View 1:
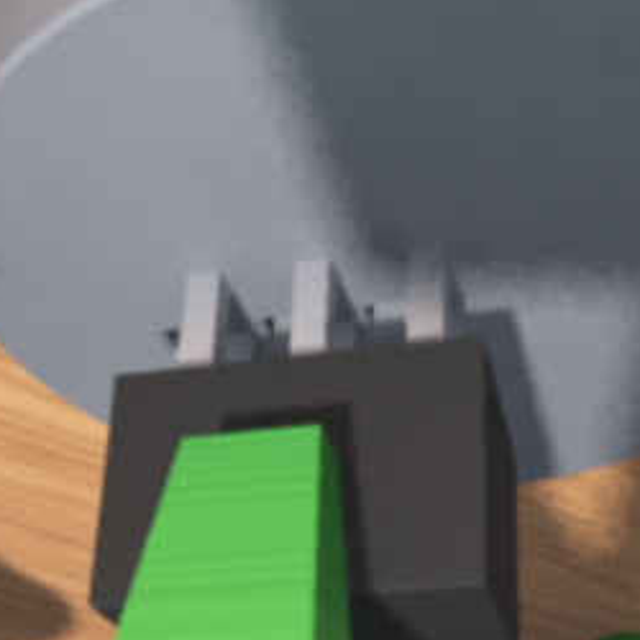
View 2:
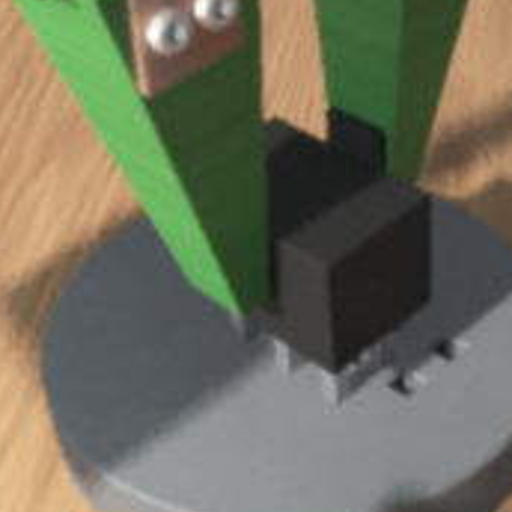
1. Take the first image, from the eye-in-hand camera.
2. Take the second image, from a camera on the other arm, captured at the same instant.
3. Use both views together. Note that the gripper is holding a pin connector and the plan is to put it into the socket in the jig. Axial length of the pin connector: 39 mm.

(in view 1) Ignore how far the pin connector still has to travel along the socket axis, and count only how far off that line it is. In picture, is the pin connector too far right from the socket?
Yes
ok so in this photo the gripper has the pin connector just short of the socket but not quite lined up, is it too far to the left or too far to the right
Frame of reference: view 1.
too far to the right
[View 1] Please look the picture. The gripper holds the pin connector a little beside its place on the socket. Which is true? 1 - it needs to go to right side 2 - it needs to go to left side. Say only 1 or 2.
2
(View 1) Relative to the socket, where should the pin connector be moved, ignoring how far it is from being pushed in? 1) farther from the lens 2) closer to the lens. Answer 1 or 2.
1
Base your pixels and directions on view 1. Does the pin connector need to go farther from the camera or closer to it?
Farther from the camera, by 12.6 mm.
